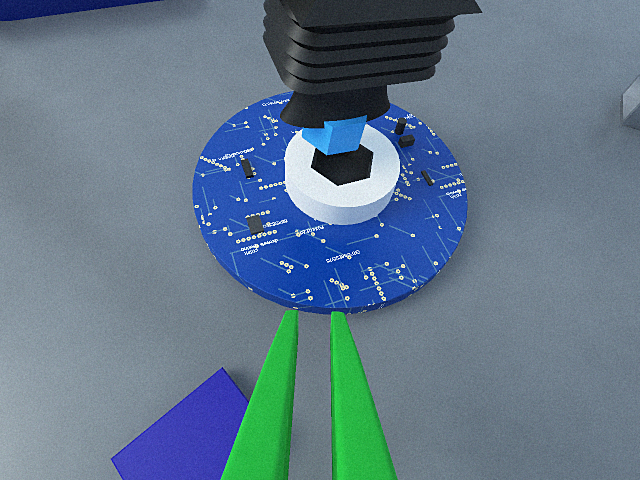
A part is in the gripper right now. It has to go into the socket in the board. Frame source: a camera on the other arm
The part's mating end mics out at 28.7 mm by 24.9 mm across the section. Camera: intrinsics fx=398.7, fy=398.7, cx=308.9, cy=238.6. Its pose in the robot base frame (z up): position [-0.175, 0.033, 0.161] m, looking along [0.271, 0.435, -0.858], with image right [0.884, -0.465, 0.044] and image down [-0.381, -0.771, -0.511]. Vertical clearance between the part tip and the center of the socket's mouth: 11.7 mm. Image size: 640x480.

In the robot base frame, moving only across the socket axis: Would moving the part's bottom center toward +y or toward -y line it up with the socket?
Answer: -y
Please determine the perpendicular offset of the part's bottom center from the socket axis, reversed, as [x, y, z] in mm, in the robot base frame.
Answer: [3.2, -6.8, 0.0]
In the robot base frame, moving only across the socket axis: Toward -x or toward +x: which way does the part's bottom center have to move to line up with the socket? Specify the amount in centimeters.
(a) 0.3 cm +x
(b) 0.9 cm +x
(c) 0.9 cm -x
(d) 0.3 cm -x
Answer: a
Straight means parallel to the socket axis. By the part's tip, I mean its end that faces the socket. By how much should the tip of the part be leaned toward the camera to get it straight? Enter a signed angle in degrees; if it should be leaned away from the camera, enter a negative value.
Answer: -2.0°
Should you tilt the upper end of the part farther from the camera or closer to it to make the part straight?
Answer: closer
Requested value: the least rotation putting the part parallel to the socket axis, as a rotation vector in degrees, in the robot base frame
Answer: [-1, -4, 0]
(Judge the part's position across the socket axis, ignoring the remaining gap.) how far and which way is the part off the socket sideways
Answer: 7 mm left
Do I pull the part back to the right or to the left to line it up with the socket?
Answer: right
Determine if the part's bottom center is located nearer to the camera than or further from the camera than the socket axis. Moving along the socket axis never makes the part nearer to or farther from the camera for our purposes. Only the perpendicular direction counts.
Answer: further
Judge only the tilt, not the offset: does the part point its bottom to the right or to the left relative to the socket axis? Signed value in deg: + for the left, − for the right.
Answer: 3.9
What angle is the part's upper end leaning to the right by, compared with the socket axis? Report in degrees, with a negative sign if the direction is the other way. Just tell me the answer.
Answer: 3.9
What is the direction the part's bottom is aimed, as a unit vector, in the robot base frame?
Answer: [-0.08, 0.01, -1.00]
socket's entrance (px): (342, 159)
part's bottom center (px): (331, 133)
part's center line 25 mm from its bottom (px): (342, 85)
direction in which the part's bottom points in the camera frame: [-0.12, 0.53, 0.84]
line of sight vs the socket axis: 42.6°
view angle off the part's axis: 48.0°
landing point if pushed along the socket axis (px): (329, 152)
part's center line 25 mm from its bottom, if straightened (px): (337, 86)
